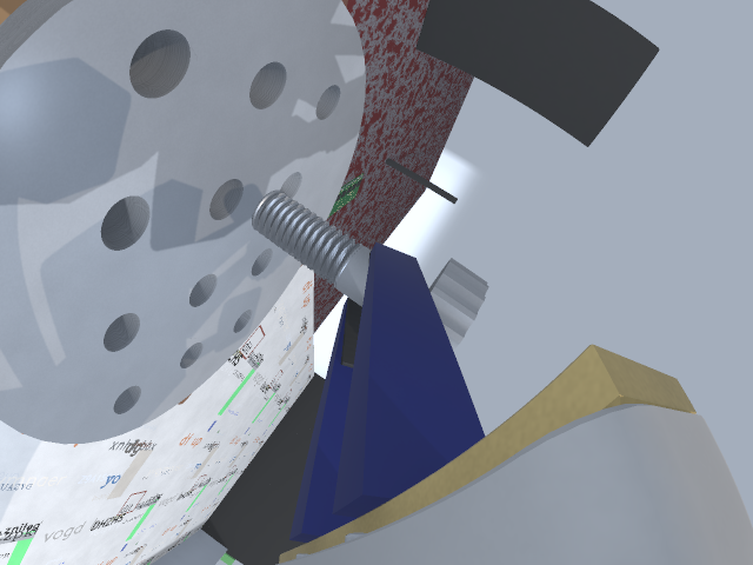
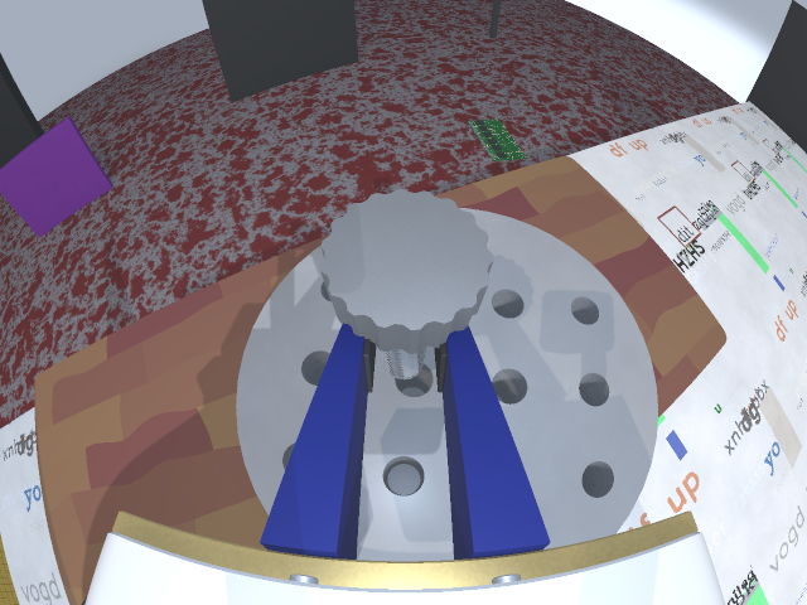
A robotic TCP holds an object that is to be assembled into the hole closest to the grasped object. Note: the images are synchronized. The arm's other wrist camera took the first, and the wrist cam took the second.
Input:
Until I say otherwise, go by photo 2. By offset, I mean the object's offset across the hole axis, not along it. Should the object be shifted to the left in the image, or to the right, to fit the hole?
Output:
It should be shifted to the right.
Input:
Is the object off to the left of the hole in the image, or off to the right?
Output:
It's off to the left.
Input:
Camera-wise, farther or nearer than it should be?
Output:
Farther
